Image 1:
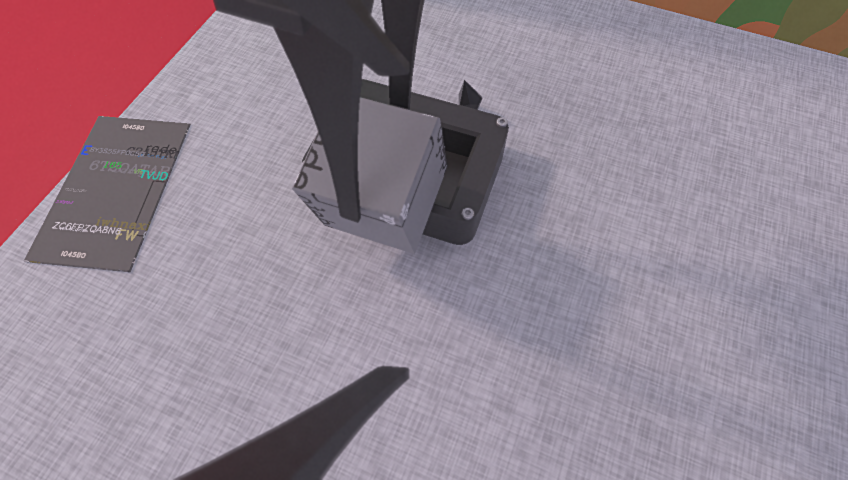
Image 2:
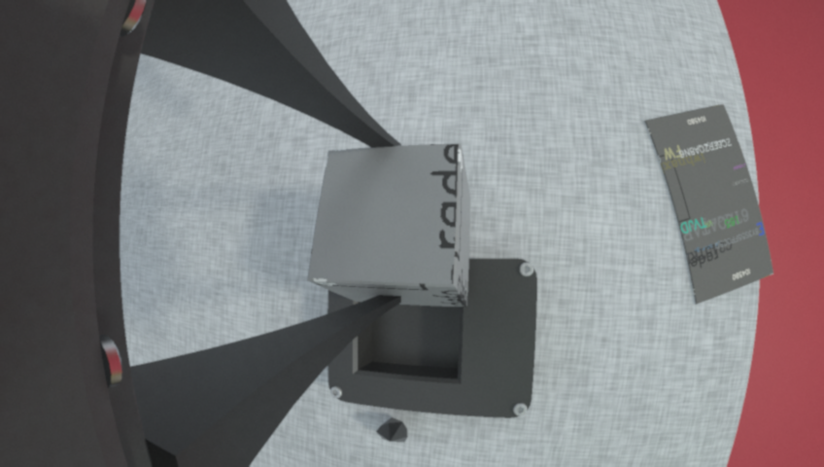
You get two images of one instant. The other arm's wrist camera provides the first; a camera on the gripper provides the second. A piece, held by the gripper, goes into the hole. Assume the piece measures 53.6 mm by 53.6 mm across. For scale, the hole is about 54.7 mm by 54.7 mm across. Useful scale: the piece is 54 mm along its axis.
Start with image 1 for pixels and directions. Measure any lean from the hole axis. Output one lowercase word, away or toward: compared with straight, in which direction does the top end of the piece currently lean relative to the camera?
toward
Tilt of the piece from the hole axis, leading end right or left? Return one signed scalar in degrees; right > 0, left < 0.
7.0
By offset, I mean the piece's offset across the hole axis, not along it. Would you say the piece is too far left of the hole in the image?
Yes
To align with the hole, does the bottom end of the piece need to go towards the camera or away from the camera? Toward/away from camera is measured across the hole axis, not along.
away
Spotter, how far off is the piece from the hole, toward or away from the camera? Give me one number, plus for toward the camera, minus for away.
+32.2 mm
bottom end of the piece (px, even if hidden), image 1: (386, 196)
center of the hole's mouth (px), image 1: (419, 156)
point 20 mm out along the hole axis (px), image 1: (419, 134)
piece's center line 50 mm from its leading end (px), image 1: (367, 155)
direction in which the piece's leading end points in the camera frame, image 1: [0.11, 0.30, 0.95]
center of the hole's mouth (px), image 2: (405, 324)
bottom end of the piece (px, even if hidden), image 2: (414, 250)
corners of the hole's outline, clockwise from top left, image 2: (357, 270), (460, 272), (457, 380), (356, 370)
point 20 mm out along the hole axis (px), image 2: (393, 330)
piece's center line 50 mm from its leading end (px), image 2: (386, 213)
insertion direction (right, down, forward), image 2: [0.26, 0.09, 0.96]
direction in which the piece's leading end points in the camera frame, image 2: [0.21, 0.30, 0.93]
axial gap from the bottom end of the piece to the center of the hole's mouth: 7.7 mm
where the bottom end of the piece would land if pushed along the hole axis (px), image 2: (418, 251)
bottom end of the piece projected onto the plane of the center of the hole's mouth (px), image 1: (387, 203)
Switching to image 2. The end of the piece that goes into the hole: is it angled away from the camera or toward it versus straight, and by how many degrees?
Away from the camera, 4.4°
